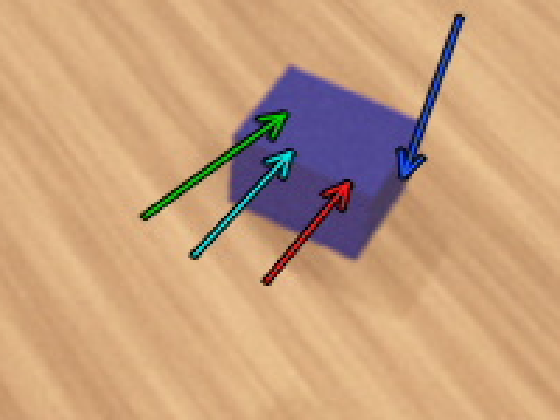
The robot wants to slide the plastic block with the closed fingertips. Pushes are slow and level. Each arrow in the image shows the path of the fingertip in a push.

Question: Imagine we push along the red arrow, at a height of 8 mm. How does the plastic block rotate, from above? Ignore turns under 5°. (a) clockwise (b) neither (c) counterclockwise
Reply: c
